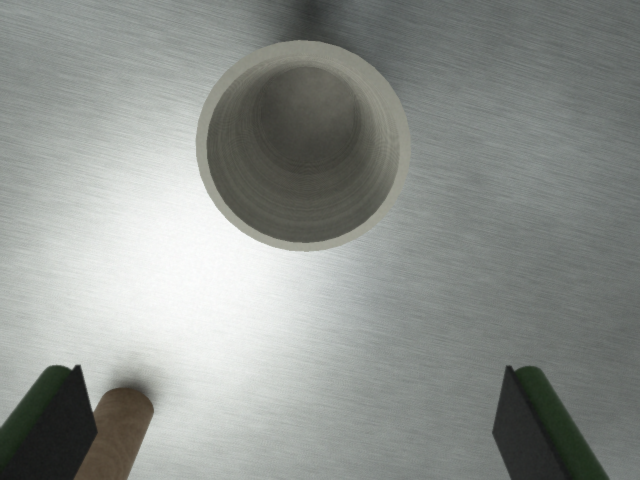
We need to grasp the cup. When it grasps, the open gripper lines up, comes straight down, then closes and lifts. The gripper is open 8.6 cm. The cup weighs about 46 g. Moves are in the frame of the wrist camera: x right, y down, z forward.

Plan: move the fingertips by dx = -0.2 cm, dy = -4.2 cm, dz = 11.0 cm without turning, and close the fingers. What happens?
It slips out as the fingers close.
